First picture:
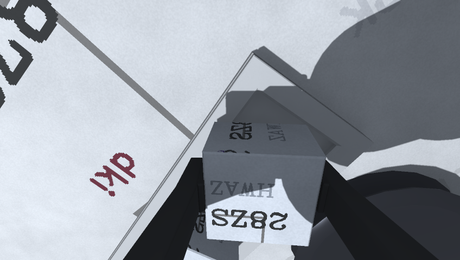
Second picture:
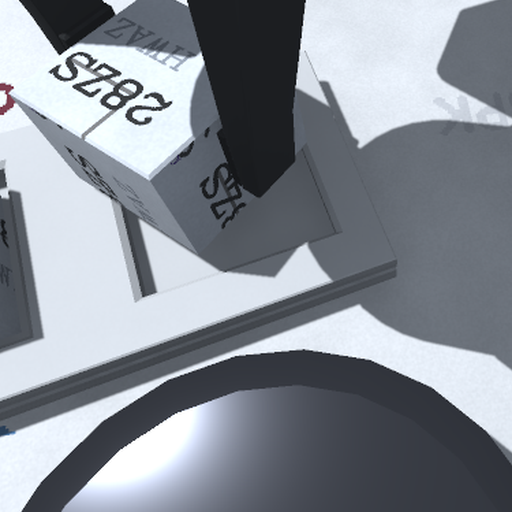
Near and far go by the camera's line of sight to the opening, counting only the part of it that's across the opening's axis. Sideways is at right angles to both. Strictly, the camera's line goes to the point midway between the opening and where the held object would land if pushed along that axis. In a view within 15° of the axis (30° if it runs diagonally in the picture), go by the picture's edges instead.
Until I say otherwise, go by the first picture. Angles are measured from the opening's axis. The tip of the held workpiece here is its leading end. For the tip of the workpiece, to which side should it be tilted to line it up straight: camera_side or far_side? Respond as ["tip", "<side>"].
["tip", "camera_side"]
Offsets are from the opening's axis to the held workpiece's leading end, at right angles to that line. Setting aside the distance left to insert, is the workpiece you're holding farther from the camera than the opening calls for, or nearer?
Nearer
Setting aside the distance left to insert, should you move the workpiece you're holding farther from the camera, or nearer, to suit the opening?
Farther
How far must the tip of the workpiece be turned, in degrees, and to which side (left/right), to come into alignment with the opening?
3.6 degrees, left
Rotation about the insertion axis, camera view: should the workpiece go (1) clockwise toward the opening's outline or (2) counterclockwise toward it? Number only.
1
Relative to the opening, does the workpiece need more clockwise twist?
Yes.
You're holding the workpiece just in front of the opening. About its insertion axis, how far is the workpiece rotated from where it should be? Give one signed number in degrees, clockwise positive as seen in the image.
-34.3°
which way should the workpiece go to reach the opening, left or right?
right
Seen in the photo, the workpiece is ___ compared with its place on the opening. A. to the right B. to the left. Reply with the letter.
B
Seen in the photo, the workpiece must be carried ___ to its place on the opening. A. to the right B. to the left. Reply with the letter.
A
